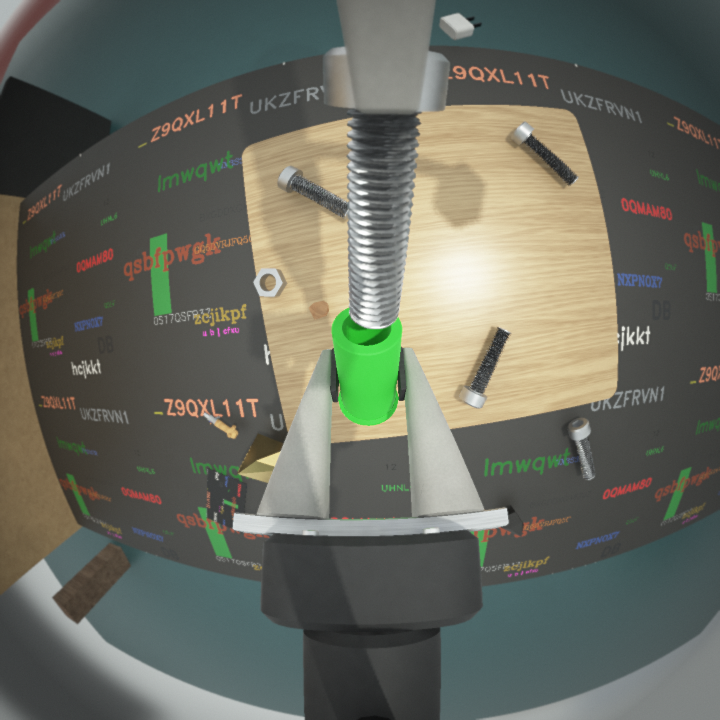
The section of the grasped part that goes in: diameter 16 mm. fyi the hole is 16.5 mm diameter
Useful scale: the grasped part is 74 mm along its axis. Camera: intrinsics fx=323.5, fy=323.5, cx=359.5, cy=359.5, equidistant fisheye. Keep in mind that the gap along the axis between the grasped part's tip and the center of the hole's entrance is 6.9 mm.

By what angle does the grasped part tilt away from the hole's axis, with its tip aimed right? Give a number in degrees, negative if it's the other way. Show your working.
Tip at (374, 312)
50 mm back along its center line: (382, 153)
If it were straight, that would be at (372, 153)
The difference has a component of 9.8 px right
At about 4.56 px/mm, that's 9.8 / 4.56 = 2.1 mm
Its tail end leans asin(2.1 / 50) = 2° that way, so its tip points left
=> -2
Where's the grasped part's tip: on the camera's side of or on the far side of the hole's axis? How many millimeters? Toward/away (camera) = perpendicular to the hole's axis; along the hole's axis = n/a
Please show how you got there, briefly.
Tip at (374, 312), hole at (366, 326)
Gap along the axis ≈ 6.9 mm
Pushed straight in, it lands at (374, 327)
Its miss has a component of 0.5 px towards the camera
Scale that way ≈ 2.21 px/mm
Offset = 0.5 / 2.21 = 0.2 mm
=> 0.2 mm to the camera's side
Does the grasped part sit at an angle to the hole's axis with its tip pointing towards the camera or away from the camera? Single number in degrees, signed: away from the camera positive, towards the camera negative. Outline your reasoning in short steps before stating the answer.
If it were straight, the grasped part would be seen about 46° from end-on
It's seen about 46° from end-on
Its tail end leans 46 - 46 = 0°
=> 0
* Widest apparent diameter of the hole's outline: 50 px
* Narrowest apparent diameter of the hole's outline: 36 px
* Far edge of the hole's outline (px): (366, 309)
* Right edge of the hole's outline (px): (391, 326)
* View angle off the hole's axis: 43 degrees
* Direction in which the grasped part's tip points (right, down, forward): [-0.01, 0.61, 0.79]
